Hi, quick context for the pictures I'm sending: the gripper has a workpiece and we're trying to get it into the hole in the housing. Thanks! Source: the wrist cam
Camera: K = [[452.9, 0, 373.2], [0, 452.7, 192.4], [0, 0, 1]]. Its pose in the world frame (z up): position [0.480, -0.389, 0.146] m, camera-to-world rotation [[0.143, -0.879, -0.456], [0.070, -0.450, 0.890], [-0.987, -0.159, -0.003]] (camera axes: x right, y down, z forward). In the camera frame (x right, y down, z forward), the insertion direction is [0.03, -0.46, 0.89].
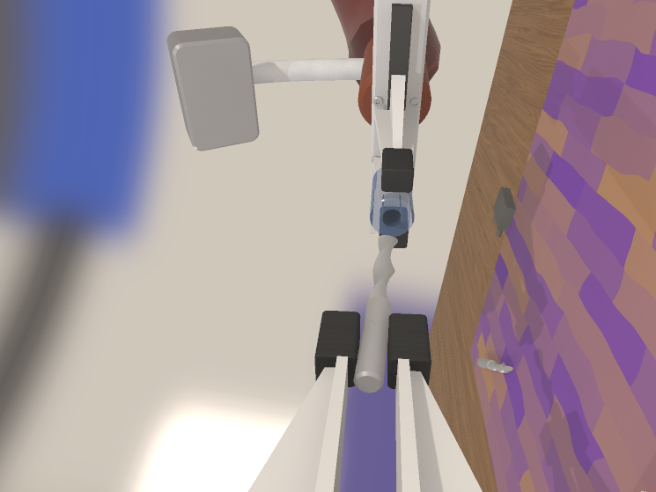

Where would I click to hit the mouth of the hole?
[392, 218]
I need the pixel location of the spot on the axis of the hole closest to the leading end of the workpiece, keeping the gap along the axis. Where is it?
[392, 229]
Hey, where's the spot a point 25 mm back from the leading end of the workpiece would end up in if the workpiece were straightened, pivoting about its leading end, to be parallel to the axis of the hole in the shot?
[388, 281]
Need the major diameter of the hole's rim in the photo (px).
20
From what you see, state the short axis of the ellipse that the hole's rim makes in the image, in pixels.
17
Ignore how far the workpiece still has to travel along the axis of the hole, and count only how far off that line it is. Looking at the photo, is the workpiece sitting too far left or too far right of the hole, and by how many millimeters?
Too far left, 1.4 mm
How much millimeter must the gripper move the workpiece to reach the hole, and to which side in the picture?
1.4 mm to the right
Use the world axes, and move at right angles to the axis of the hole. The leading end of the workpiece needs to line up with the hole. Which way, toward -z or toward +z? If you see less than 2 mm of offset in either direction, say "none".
none
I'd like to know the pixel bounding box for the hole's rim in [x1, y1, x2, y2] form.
[382, 209, 402, 226]
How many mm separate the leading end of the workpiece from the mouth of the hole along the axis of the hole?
8.3 mm
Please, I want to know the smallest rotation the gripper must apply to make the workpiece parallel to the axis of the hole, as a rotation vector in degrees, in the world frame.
[4, 0, 0]
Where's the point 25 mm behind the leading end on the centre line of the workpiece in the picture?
[382, 281]
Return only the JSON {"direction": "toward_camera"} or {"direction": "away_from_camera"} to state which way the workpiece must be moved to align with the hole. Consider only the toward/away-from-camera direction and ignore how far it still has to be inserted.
{"direction": "toward_camera"}
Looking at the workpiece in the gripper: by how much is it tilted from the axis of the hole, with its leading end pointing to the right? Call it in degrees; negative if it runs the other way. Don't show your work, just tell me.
+4
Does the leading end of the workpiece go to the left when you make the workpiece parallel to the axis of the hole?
yes
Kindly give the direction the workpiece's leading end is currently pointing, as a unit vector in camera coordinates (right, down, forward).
[0.10, -0.45, 0.89]
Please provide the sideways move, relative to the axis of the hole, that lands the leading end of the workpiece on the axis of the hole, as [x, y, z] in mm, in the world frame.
[4.2, 0.0, -0.7]
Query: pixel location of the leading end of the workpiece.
[388, 239]
